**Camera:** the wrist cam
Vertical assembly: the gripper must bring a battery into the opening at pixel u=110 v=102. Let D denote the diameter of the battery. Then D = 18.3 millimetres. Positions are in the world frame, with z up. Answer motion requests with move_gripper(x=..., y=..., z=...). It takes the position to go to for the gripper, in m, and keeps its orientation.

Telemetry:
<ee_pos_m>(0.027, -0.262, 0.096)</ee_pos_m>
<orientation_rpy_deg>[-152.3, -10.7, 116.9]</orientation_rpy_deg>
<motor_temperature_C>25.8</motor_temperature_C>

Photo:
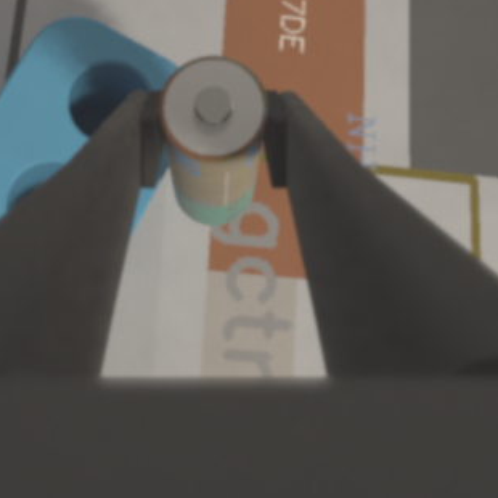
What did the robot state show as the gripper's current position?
(0.027, -0.262, 0.096)
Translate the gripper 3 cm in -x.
move_gripper(x=-0.003, y=-0.262, z=0.096)
